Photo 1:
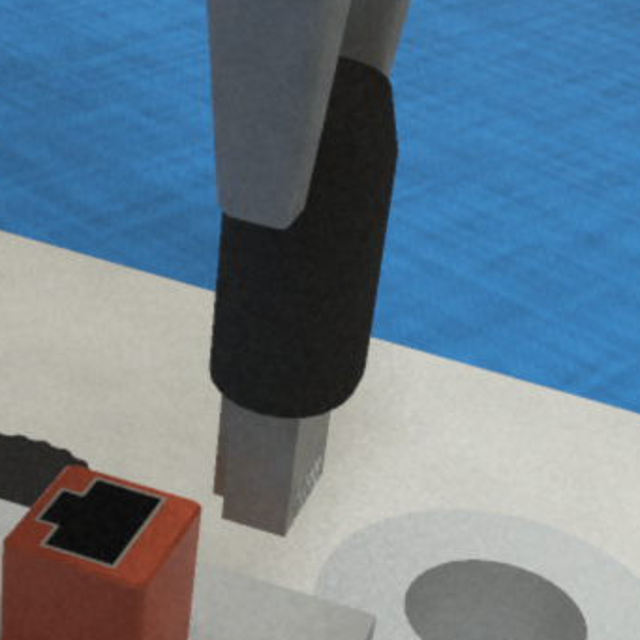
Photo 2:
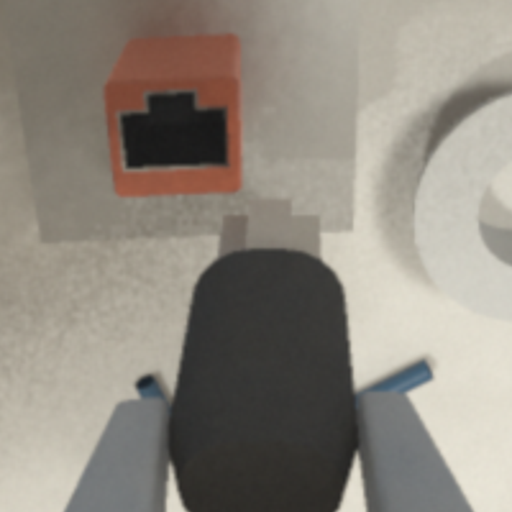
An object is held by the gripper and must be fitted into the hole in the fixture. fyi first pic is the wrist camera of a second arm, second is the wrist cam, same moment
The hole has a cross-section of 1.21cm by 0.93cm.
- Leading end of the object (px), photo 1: x=272, y=496
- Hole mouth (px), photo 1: x=104, y=521
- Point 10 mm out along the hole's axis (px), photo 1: x=110, y=435
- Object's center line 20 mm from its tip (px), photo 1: x=292, y=327
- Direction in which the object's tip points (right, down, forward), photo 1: [-0.07, 0.80, 0.60]
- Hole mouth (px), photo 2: x=173, y=139
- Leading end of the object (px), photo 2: x=271, y=237
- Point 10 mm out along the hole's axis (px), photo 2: x=166, y=172
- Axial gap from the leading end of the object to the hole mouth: 0 mm
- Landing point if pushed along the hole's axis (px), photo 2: x=271, y=236
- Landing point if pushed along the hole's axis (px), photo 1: x=272, y=500
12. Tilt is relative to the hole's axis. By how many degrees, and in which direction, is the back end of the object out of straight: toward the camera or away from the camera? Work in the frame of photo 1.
3°, toward the camera
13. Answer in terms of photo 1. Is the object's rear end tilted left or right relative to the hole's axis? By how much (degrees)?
1° left
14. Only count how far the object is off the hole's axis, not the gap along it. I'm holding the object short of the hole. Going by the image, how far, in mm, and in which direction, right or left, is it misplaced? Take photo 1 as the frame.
16 mm, right
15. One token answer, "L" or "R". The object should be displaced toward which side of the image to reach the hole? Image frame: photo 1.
L
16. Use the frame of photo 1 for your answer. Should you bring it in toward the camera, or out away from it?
In toward the camera
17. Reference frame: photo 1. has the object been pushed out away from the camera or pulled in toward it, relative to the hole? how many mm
pushed out away from the camera, 6 mm
